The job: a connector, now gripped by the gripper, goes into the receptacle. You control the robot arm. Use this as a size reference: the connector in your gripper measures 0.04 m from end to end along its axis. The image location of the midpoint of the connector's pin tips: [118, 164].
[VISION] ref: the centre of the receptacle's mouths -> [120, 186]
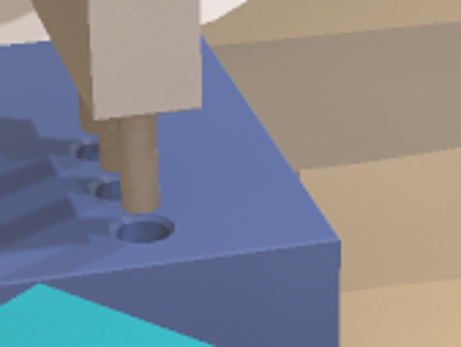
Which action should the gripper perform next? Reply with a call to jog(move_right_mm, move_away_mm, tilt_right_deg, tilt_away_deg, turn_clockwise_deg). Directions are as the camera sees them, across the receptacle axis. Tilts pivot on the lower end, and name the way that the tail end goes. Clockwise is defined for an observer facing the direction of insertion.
jog(0.1, -0.3, 0, 0, 0)
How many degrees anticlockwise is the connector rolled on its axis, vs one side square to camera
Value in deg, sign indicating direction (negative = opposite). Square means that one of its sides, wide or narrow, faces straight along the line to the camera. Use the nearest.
+12
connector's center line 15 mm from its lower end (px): [113, 51]
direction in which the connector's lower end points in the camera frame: [0.00, 0.80, 0.60]
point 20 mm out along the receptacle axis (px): [113, 36]
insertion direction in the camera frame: [0.00, 0.80, 0.60]
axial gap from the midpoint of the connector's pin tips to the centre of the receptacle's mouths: 2.9 mm
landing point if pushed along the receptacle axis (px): [119, 185]
